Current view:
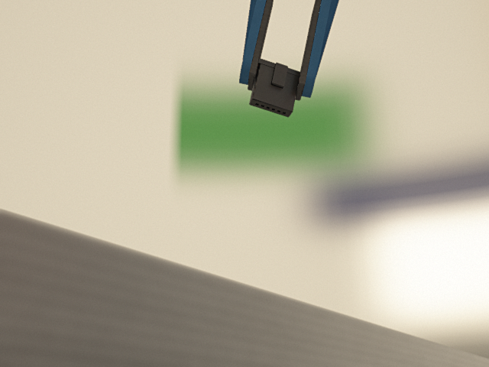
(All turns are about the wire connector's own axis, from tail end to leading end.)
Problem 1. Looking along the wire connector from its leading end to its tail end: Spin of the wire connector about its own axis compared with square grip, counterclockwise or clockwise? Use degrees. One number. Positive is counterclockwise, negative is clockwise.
-12
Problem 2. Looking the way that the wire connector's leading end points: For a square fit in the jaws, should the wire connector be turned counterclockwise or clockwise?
clockwise
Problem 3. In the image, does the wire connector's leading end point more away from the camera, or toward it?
toward
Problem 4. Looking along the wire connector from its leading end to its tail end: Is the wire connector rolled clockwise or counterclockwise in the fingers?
clockwise
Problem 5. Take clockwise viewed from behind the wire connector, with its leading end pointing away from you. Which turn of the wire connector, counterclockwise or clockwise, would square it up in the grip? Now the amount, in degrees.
12 degrees clockwise
